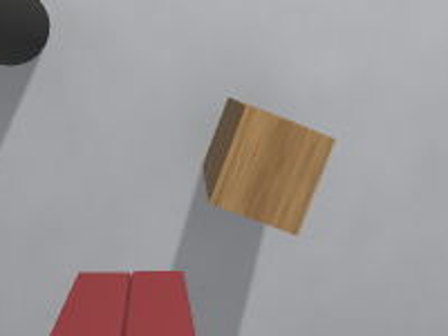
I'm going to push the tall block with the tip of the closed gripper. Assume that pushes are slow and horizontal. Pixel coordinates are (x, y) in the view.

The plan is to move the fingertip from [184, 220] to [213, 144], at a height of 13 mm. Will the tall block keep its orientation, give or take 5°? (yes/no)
no

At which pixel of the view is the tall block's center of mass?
[257, 154]
